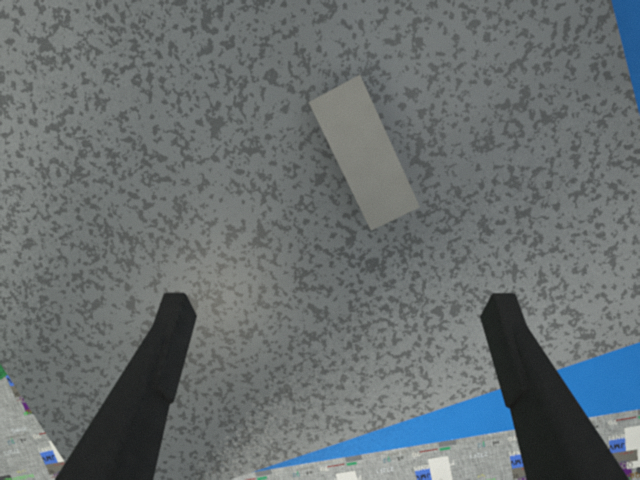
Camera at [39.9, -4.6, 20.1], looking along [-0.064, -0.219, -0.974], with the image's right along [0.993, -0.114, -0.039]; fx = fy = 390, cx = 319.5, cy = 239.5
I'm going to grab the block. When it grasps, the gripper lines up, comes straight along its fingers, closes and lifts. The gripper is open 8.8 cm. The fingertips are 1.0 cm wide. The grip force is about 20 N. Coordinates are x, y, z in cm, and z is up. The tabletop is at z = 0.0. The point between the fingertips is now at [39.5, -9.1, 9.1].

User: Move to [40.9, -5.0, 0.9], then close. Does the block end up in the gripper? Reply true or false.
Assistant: true
